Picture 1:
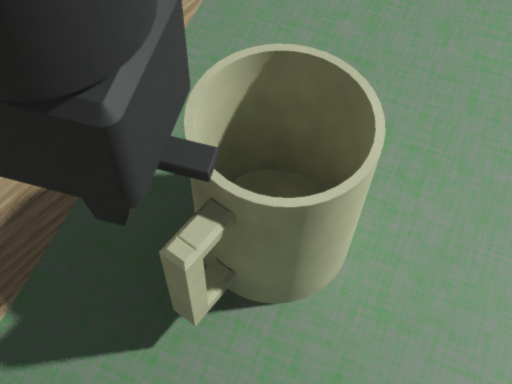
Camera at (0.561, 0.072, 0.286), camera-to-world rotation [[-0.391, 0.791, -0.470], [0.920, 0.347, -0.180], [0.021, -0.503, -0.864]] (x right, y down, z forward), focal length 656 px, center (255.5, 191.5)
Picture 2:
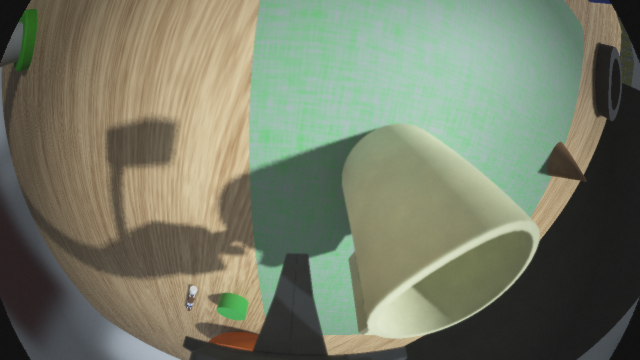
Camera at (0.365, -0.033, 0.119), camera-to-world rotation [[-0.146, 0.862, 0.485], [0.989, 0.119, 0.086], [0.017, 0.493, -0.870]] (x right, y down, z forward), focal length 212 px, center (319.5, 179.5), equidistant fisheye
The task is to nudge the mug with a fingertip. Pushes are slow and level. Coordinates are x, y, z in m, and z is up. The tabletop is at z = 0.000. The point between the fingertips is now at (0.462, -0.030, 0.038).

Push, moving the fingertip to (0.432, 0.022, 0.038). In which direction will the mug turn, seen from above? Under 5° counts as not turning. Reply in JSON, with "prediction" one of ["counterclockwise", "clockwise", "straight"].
{"prediction": "straight"}

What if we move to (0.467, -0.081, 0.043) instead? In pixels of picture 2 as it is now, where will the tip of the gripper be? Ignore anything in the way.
(214, 254)

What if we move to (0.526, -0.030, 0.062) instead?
(290, 330)
